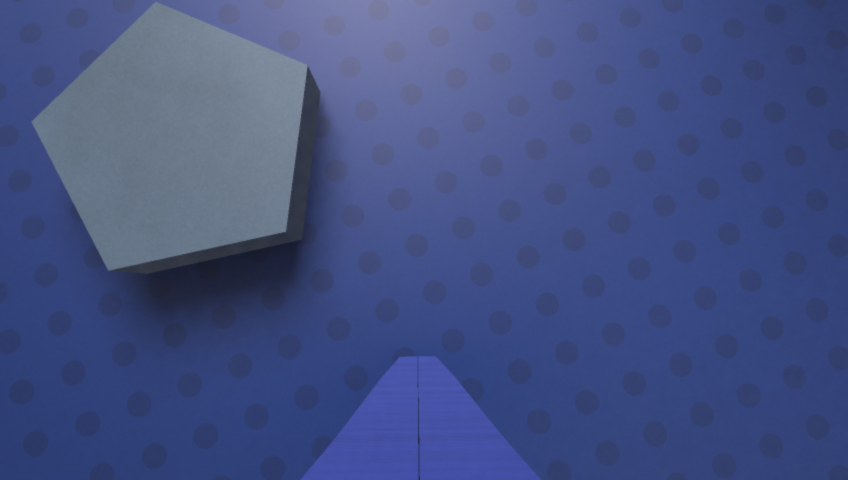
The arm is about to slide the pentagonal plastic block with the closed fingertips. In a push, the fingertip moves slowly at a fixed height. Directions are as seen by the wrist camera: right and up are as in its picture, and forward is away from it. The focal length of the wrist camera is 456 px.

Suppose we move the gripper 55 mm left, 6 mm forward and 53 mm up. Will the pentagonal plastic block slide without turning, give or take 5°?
Yes.

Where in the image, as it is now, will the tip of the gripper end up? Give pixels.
(212, 163)
